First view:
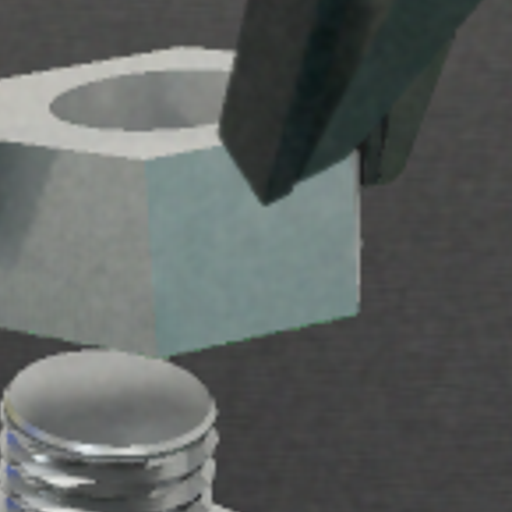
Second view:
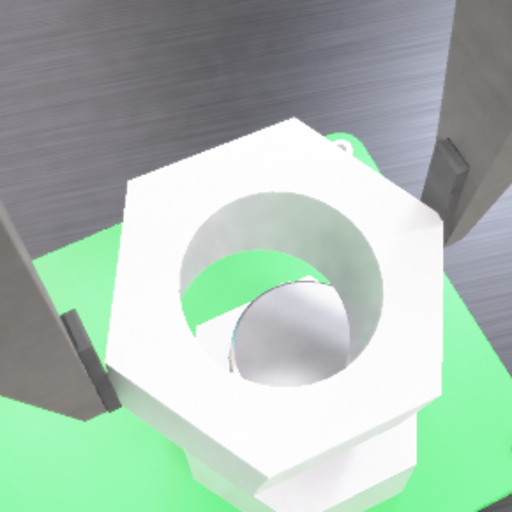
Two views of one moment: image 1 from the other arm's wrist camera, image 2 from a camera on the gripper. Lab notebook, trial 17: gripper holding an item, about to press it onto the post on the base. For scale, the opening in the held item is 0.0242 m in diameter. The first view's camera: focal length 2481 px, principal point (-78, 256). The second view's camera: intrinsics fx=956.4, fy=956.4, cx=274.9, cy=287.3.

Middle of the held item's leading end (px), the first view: (176, 285)
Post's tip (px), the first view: (109, 397)
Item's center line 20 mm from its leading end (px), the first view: (165, 102)
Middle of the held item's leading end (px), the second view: (263, 332)
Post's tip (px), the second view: (306, 347)
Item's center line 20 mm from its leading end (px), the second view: (282, 287)
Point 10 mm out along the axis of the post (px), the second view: (308, 321)
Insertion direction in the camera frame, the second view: [0.00, 0.42, 0.91]
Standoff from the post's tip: 12.5 mm
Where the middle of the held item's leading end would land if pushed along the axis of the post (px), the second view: (264, 364)
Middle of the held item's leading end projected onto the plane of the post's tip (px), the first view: (169, 389)

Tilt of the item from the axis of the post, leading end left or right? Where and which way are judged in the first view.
Right

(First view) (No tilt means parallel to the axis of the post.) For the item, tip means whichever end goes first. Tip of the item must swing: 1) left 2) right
1

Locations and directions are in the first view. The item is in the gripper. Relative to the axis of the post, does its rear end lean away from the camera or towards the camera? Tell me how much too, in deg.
Away, 7 degrees

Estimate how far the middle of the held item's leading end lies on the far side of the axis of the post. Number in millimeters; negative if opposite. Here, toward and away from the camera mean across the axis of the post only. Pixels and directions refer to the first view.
2.7

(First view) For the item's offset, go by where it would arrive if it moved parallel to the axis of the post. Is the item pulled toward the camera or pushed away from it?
pushed

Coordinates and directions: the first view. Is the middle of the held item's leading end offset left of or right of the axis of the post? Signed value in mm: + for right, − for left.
6.3

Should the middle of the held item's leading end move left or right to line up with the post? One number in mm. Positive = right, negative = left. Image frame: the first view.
-6.3

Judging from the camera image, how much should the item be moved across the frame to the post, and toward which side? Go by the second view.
6.3 mm toward the right

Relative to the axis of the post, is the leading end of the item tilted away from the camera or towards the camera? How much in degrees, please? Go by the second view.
Away, 6 degrees

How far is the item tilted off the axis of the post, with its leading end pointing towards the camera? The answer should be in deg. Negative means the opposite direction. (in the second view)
-6
